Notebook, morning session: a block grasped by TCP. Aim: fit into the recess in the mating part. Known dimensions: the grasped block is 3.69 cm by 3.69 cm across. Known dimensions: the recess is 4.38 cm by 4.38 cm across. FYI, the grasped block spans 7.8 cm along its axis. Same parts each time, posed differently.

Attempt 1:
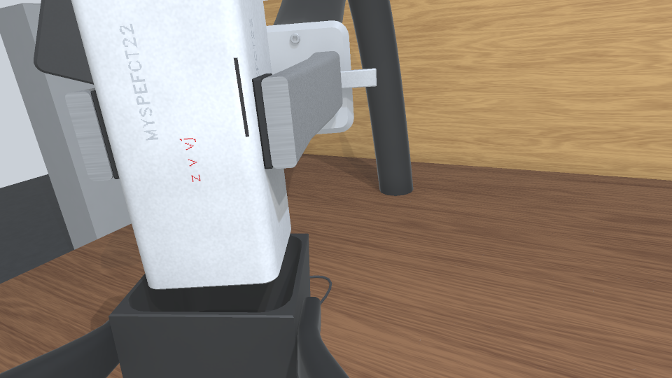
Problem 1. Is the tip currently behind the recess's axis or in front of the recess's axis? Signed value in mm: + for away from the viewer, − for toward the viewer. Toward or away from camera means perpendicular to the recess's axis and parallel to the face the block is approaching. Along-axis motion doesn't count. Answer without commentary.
4.8
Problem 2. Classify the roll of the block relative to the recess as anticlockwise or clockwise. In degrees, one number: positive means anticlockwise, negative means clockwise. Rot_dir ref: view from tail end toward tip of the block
0.0
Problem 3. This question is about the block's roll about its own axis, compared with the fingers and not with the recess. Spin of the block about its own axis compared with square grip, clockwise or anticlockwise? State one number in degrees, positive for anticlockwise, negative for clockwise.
0.0
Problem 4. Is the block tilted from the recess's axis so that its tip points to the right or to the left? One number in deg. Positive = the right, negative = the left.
3.9
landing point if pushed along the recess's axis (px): (228, 258)
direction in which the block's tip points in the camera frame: [0.07, 0.94, 0.34]

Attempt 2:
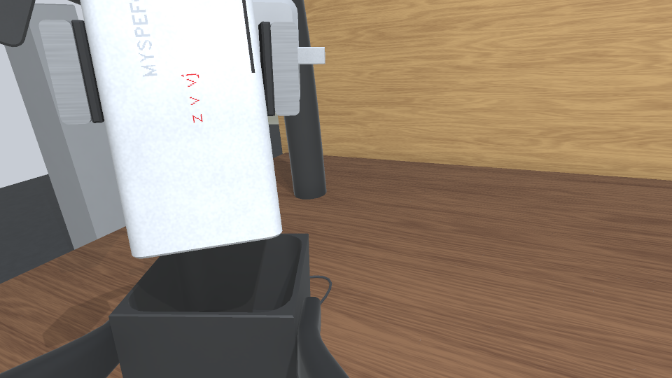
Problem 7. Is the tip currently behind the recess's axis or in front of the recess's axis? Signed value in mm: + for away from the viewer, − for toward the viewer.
-1.5
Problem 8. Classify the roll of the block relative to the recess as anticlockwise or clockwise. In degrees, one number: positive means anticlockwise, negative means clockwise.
13.4
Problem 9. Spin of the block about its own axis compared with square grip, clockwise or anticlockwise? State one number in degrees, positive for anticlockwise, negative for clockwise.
-0.3
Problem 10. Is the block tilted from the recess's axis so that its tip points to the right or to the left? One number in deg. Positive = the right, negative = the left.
2.4
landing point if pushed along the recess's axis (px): (219, 270)
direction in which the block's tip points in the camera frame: [0.10, 0.98, 0.18]
